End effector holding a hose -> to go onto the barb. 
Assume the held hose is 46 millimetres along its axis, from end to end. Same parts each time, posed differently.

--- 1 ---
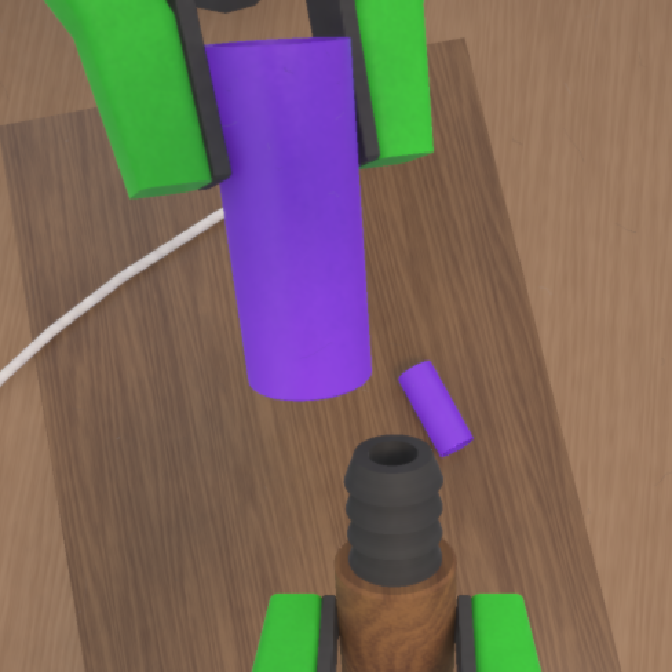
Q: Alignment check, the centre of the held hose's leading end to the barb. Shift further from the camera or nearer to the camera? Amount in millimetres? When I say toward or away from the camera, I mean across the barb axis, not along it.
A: nearer, 7 mm
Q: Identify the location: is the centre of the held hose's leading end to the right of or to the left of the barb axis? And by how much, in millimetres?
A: left, 12 mm
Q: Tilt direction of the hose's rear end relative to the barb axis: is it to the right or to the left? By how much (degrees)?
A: left, 1.5°
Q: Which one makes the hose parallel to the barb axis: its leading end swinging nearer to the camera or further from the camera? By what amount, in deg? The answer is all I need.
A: further, 1.5°
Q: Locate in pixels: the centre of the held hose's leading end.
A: x=310, y=376

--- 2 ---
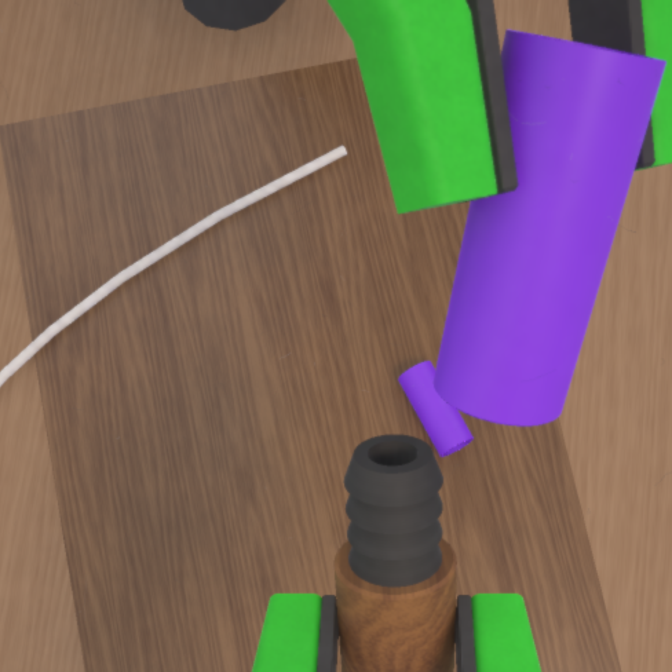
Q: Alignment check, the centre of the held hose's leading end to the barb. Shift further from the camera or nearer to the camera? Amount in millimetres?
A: further, 2 mm
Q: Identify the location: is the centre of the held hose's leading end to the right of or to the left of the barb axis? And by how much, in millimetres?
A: right, 16 mm
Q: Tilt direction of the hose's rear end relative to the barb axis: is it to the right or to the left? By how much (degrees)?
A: right, 10.5°
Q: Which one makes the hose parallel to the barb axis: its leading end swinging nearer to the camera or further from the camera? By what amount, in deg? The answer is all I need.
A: further, 1.9°
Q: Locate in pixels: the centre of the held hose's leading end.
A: x=497, y=396
